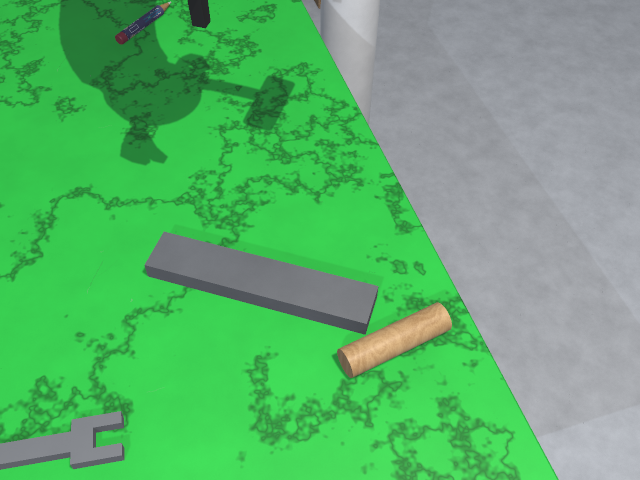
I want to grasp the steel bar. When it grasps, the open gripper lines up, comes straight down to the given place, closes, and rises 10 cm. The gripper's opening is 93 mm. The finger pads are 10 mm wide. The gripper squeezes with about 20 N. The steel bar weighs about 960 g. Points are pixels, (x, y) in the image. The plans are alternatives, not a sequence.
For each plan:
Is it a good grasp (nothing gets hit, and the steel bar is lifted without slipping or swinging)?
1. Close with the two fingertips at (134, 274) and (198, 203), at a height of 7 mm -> No
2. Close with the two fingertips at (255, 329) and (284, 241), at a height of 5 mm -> Yes
